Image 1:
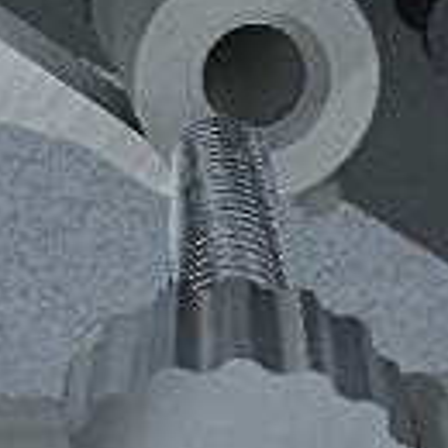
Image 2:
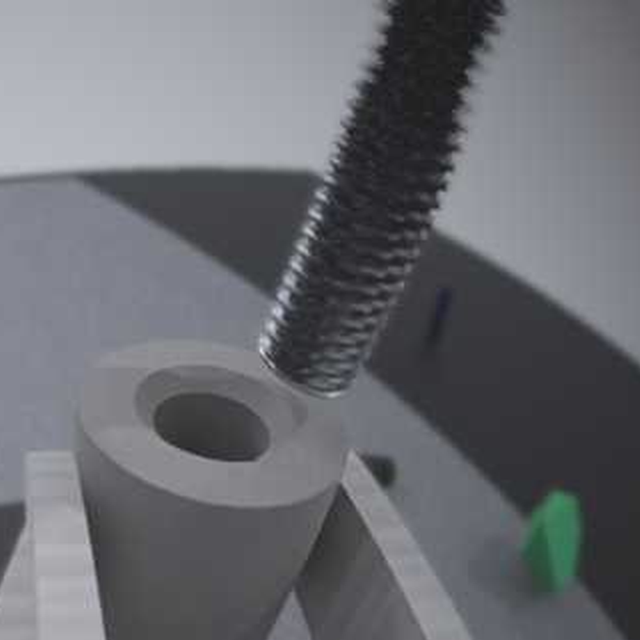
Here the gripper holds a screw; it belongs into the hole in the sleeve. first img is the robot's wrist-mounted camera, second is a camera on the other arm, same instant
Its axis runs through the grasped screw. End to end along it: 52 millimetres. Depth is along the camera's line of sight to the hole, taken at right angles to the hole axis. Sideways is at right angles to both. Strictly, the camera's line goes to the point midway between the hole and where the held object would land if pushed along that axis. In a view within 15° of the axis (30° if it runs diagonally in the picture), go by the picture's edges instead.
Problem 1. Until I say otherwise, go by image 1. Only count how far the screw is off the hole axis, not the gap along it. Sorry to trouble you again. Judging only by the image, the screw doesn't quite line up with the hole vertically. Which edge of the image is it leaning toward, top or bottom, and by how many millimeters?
Bottom, 7.0 mm
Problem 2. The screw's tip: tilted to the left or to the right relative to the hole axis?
right
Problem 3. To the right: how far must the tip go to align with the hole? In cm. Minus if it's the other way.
0.38
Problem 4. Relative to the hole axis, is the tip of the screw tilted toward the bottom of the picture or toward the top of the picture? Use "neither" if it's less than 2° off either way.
up
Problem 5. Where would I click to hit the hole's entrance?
[259, 83]
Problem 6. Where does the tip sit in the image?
[222, 160]
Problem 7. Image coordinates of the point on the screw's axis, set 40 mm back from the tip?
[233, 406]
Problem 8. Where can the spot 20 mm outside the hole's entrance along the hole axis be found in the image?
[322, 163]
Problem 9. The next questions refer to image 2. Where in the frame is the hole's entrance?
[215, 408]
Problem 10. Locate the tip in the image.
[303, 364]
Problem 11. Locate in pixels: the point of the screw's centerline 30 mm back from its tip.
[429, 44]
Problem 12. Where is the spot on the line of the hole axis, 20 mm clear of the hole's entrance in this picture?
[248, 191]
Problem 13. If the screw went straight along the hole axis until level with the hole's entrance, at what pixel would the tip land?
[292, 407]
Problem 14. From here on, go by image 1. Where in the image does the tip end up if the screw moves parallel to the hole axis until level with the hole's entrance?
[211, 142]
